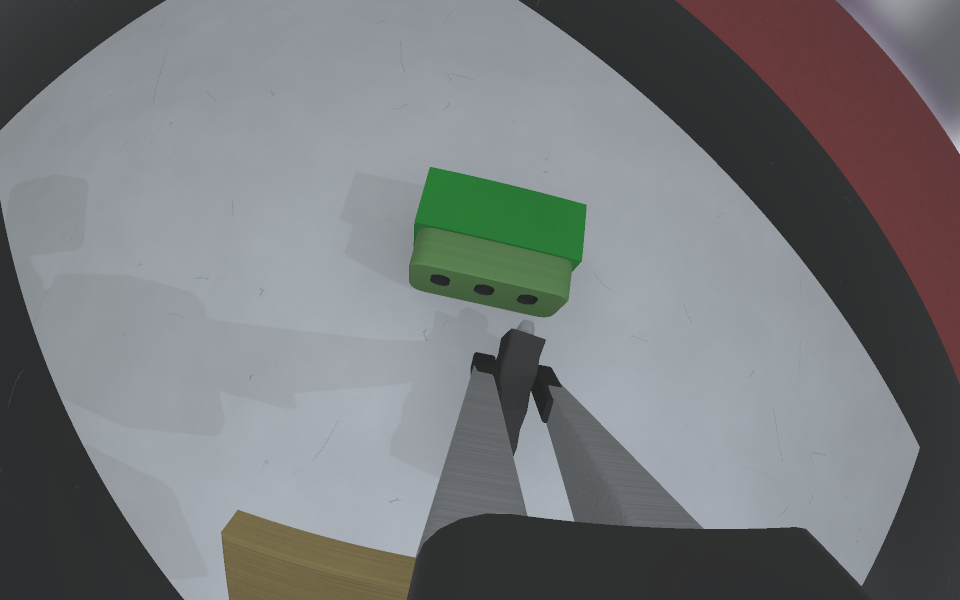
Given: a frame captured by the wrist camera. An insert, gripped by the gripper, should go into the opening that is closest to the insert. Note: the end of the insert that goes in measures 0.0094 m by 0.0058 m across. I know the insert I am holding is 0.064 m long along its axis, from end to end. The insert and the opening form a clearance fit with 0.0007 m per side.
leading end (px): (527, 322)
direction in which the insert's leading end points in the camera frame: [0.29, -0.90, 0.33]
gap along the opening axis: 8 mm
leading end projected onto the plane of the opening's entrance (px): (530, 302)
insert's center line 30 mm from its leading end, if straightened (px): (513, 403)

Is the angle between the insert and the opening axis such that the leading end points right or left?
right

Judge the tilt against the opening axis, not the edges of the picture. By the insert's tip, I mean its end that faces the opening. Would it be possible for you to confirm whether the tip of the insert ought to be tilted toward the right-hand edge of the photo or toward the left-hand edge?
It ought to be tilted toward the left-hand edge.

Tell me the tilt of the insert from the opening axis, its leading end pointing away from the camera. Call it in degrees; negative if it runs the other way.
2

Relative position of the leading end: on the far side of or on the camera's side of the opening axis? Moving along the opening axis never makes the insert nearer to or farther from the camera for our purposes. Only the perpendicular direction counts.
far side

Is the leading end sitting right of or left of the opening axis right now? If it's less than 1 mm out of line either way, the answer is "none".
right

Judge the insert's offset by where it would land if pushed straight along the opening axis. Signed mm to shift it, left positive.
1 mm

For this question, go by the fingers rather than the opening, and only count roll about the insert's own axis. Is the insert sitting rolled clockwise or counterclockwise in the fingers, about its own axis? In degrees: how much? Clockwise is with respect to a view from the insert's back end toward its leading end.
clockwise, 4°
